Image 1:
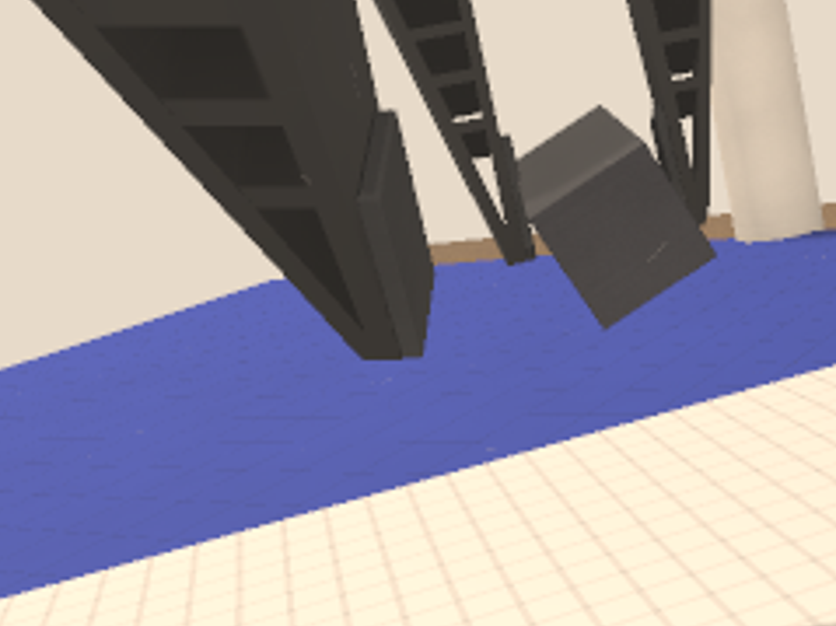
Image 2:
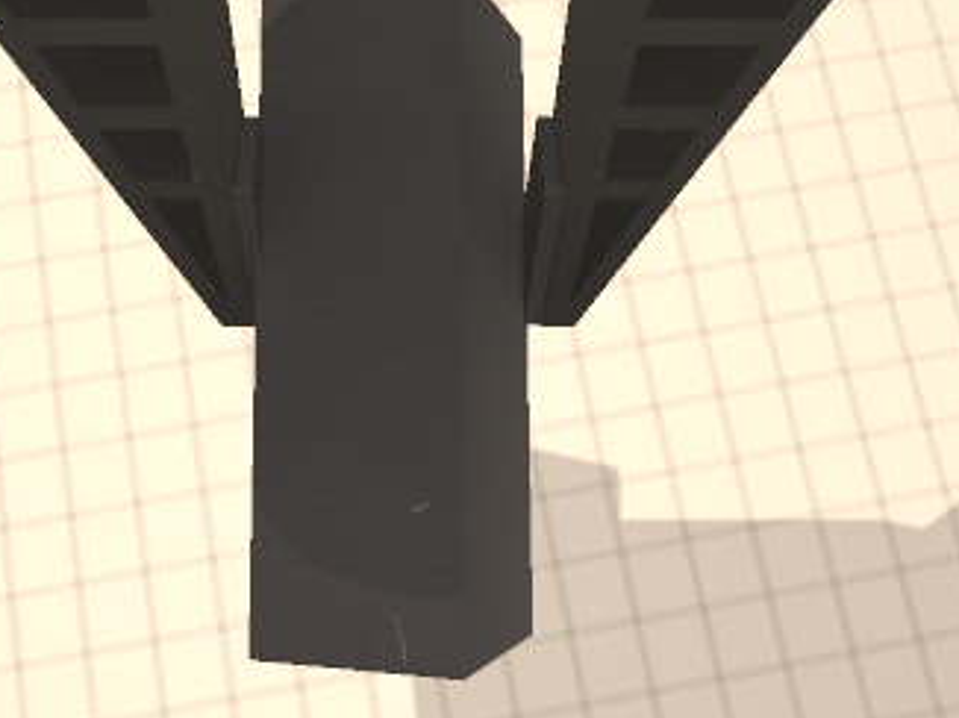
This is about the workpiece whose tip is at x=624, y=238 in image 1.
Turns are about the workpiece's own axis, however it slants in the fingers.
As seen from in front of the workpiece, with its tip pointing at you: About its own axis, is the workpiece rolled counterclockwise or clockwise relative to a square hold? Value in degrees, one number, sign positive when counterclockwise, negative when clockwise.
22
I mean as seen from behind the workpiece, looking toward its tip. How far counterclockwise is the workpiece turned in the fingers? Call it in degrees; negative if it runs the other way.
-22
